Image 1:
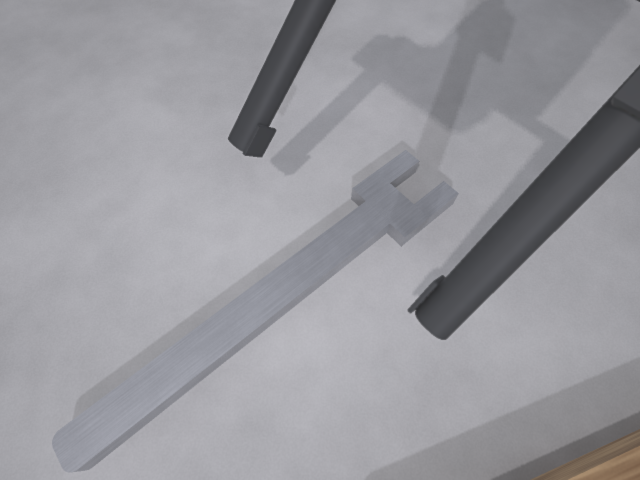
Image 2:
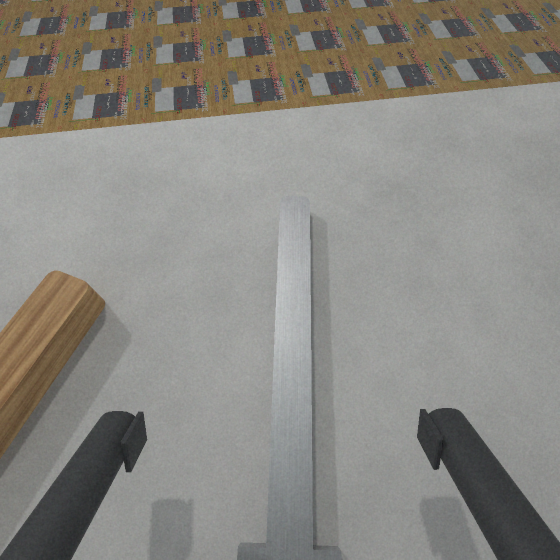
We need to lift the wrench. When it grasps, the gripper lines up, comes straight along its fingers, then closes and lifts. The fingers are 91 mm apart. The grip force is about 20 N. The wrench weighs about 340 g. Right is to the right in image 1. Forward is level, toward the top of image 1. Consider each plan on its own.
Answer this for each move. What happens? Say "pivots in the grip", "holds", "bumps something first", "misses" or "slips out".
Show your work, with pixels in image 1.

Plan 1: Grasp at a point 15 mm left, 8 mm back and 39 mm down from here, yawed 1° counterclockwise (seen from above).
Open fingertips: (233, 221) and (362, 351)
Their height above the table: 8 mm
Way in: clear.
The fingers overlap it by 9 mm from their tips.
Width at the pads: 17 mm
Once gripped, the pads press on it about 5° from head-on.
Weight: about 340 g
Center of mass: (293, 280)
The pads can hold that.
Answer: holds

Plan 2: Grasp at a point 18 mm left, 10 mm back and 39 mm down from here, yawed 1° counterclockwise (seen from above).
Open fingertips: (227, 223) and (356, 354)
Their height above the table: 8 mm
Way in: clear.
The fingers overlap it by 8 mm from their tips.
Width at the pads: 17 mm
Once gripped, the pads press on it about 5° from head-on.
Weight: about 340 g
Center of mass: (293, 280)
The pads can hold that.
Answer: holds

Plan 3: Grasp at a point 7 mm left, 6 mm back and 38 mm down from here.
Open fingertips: (250, 214) and (379, 346)
Their height above the table: 9 mm
Way in: clear.
The fingers overlap it by 7 mm from their tips.
Width at the pads: 17 mm
Once gripped, the pads press on it head-on.
Weight: about 340 g
Center of mass: (293, 280)
The pads can hold that.
Answer: holds

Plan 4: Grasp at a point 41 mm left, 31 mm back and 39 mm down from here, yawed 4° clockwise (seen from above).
Open fingertips: (181, 256) and (293, 415)
Their height above the table: 9 mm
Way in: clear.
The fingers overlap it by 8 mm from their tips.
Width at the pads: 17 mm
Once gripped, the pads press on it head-on.
Weight: about 340 g
Center of mass: (293, 280)
The pads can hold that.
Answer: holds

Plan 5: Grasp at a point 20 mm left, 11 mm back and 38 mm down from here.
Open fingertips: (224, 224) and (350, 360)
Their height above the table: 9 mm
Way in: clear.
The fingers overlap it by 8 mm from their tips.
Width at the pads: 17 mm
Once gripped, the pads press on it head-on.
Weight: about 340 g
Center of mass: (293, 280)
The pads can hold that.
Answer: holds
